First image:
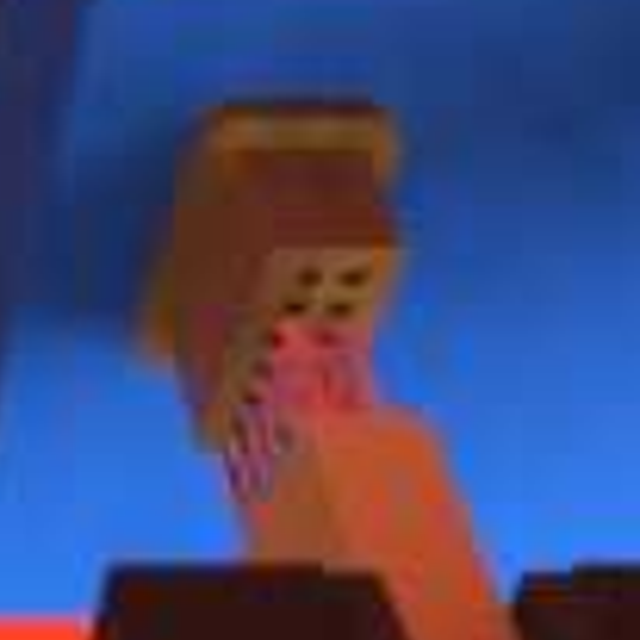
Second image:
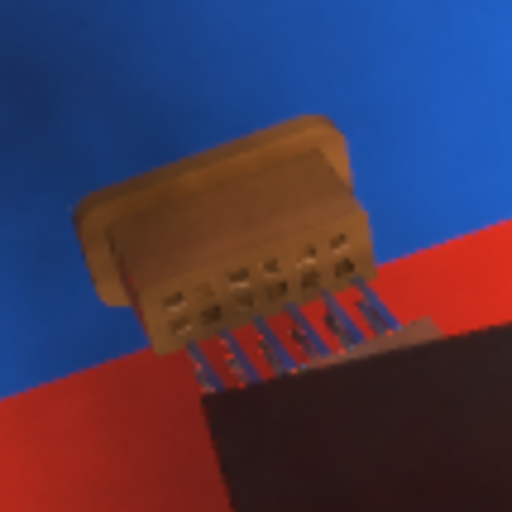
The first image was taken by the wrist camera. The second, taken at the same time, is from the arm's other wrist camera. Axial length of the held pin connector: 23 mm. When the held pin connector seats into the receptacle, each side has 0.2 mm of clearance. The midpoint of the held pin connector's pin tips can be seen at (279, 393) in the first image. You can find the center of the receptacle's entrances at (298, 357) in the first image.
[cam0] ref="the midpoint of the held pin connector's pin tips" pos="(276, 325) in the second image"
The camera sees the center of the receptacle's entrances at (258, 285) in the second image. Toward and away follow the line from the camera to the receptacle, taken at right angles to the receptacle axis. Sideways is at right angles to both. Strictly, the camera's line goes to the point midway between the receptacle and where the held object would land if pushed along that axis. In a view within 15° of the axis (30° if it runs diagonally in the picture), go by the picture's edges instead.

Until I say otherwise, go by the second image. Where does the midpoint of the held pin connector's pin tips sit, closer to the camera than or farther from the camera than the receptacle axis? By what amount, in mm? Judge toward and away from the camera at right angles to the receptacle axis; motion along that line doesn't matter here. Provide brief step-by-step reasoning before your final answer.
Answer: The second image: tip at (276, 325), receptacle at (258, 285)
The first image: tip at (279, 393), receptacle at (298, 357)
Let g be the gap along the axis, d the offset away from the second image's camera, and s the offset to the right in the second image
s ≈ -0.4 mm
In the second image it looks 3.1 mm out along the axis: 0.73 g + 0.68 d = 3.1
In the first image it looks -1.5 mm across the axis (right is positive): -0.97 d - 0.24 s = -1.5
Solving: g = 2.7 mm, d = 1.6 mm
So: 1.6 mm farther
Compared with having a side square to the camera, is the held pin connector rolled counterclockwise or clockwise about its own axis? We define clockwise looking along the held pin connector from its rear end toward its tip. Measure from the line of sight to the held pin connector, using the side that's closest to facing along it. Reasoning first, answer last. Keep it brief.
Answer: Across its tip, its midline runs from (190, 359) to (362, 290)
Square to the camera, that would run from (197, 374) to (356, 274)
So it's rolled about 15° clockwise
So: clockwise
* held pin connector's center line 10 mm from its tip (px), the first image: (333, 551)
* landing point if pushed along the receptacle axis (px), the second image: (261, 301)
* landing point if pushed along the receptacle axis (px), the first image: (267, 356)
